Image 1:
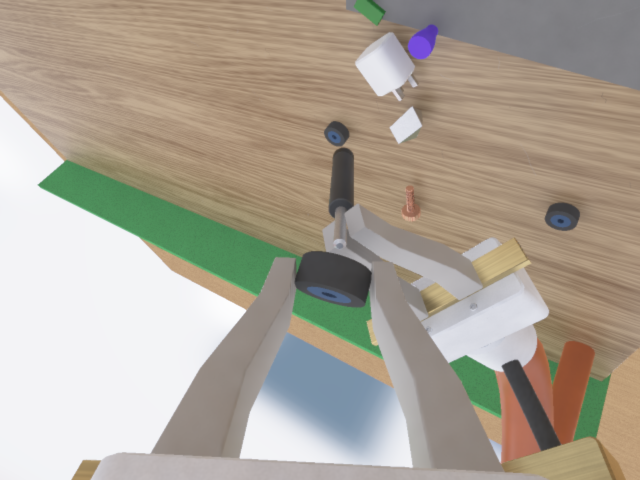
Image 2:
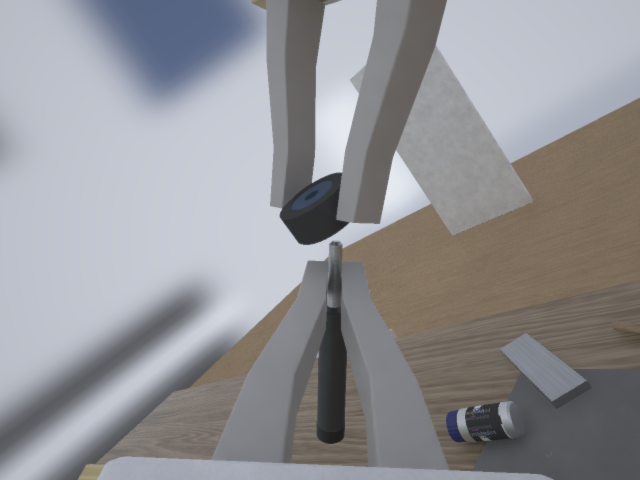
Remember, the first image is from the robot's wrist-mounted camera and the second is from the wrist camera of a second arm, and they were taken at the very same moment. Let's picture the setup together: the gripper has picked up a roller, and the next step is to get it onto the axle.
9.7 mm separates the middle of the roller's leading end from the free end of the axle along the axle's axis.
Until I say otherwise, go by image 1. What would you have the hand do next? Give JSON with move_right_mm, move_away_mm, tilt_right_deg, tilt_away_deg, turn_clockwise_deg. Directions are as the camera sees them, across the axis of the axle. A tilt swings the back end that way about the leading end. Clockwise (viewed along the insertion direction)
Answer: {"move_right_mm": 0.5, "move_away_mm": -4.2, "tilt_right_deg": 13, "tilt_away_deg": -34, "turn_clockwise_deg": 0}
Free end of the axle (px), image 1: (339, 245)
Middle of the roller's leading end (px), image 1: (337, 265)
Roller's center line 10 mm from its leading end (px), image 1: (331, 285)
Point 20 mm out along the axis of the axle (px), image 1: (338, 272)
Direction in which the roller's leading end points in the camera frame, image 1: [0.28, -0.90, 0.34]
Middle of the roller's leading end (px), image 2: (329, 221)
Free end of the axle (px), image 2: (335, 241)
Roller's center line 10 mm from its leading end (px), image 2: (317, 204)
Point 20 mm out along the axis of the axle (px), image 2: (337, 198)
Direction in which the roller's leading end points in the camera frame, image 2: [0.53, 0.76, 0.38]
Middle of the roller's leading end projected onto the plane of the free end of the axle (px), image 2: (328, 242)
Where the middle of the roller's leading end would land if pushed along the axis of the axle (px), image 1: (338, 252)
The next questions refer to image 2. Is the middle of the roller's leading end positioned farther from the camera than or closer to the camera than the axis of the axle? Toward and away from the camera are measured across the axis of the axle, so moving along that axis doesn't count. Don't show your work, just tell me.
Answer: Closer
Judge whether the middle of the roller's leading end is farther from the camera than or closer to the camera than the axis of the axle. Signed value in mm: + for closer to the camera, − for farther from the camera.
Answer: 2.6
